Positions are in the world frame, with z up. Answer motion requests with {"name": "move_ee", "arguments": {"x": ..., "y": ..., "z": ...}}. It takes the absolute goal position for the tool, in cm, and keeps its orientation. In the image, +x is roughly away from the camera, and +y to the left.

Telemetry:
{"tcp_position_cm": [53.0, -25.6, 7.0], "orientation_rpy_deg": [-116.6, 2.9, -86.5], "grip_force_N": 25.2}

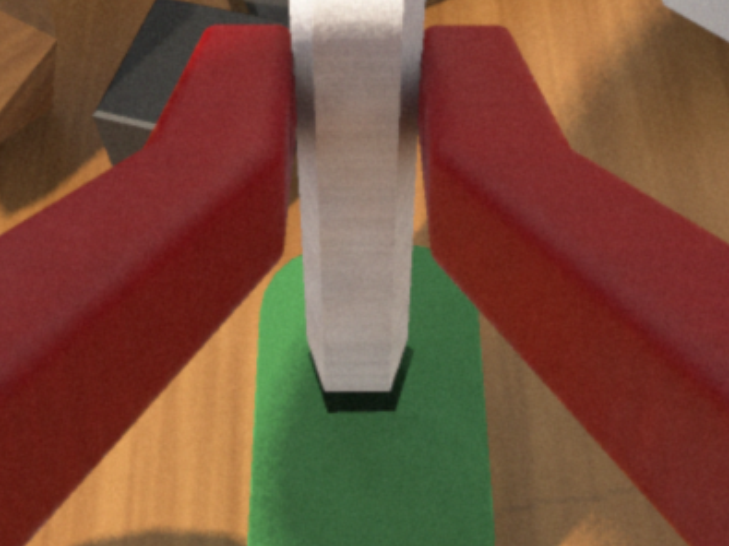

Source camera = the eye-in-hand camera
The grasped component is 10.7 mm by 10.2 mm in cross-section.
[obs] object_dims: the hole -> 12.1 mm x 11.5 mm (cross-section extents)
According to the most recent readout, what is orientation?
[-116.6, 2.9, -86.5]
